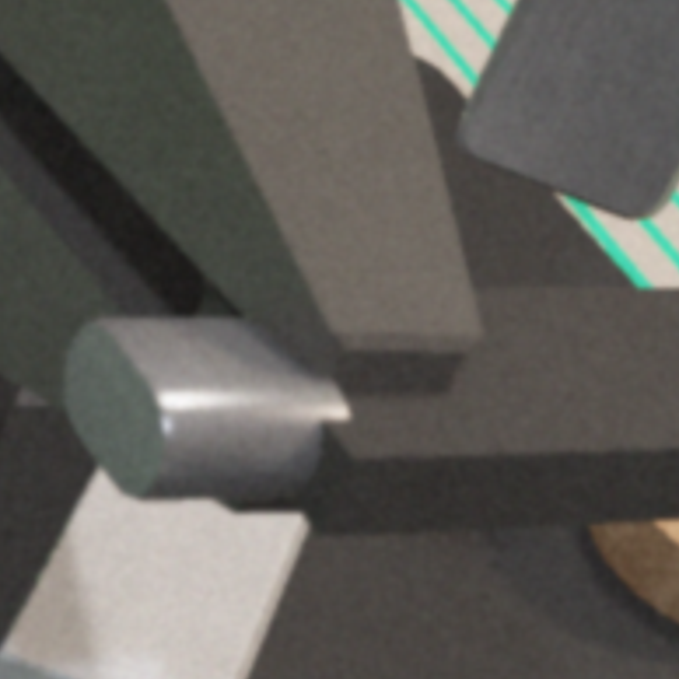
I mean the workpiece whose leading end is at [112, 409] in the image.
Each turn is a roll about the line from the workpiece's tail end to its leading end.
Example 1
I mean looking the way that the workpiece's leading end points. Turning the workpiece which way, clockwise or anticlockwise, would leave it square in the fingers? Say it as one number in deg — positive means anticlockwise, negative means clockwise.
5
